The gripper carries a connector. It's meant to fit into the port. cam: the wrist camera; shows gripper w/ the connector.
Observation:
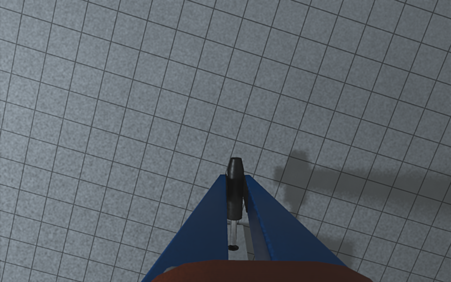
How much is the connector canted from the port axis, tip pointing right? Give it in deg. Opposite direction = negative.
0

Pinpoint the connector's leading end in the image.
[232, 244]

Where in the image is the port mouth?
[232, 247]

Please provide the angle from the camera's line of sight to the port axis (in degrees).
61

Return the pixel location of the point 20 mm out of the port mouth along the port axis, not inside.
[233, 217]

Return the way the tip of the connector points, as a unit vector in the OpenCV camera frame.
[-0.03, 0.99, 0.17]

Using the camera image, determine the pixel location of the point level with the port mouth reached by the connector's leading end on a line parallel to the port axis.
[232, 247]
